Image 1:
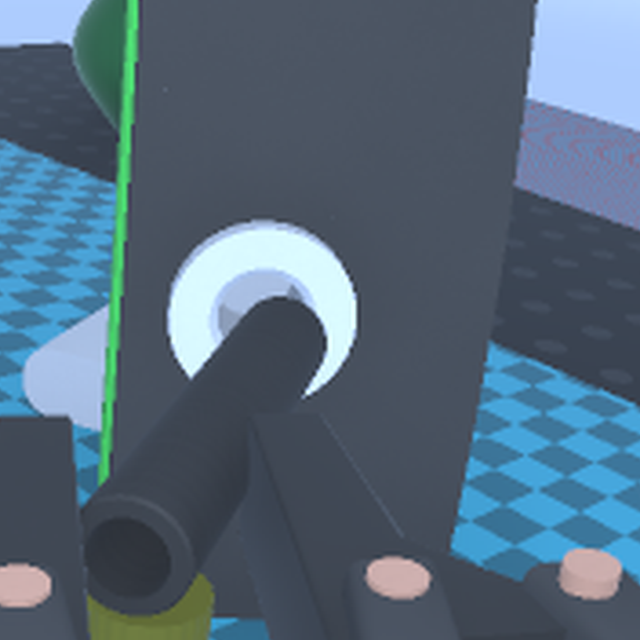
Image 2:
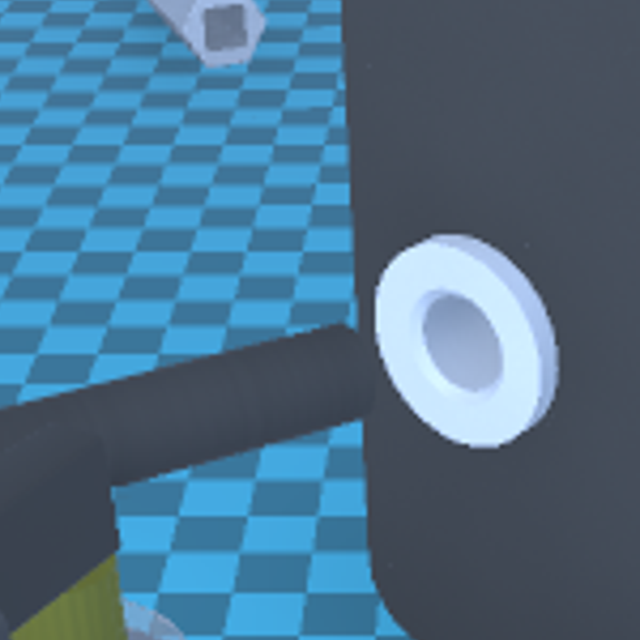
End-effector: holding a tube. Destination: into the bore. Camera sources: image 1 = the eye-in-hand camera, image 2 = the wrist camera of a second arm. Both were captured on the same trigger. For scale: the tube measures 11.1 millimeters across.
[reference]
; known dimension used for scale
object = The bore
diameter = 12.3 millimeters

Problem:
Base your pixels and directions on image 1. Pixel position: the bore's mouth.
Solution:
x=263, y=320
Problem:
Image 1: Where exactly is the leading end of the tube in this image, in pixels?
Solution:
x=282, y=341
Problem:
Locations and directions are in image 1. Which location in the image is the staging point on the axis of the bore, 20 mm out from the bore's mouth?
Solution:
x=279, y=380
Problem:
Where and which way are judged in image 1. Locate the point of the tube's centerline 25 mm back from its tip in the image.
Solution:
x=230, y=415
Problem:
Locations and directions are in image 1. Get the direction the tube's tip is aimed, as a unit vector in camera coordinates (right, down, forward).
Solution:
[0.40, -0.28, 0.87]
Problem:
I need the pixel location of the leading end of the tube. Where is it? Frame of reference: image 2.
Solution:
x=350, y=371
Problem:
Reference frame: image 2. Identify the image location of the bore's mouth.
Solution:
x=455, y=347
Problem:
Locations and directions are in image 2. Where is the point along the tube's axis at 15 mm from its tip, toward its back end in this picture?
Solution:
x=231, y=403
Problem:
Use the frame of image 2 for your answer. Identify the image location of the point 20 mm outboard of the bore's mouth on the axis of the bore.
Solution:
x=344, y=411
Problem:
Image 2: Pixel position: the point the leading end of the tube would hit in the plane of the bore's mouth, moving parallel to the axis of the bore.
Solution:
x=454, y=313
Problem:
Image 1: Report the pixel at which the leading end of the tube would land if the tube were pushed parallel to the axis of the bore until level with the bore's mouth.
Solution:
x=266, y=288
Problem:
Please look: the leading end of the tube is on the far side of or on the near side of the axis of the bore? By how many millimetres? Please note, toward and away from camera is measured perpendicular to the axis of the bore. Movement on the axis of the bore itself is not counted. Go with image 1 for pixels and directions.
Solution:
4 mm to the near side
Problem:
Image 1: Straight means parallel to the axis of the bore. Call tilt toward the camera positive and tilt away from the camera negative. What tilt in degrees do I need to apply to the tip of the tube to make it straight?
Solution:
+9°
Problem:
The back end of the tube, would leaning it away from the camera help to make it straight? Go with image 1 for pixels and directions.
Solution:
Yes
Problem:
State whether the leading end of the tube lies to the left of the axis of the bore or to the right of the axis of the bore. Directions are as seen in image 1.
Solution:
Right
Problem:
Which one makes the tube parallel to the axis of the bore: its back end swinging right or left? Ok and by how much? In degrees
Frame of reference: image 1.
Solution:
17 deg right
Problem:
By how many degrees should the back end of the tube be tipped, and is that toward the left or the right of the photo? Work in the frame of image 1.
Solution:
17°, toward the right.
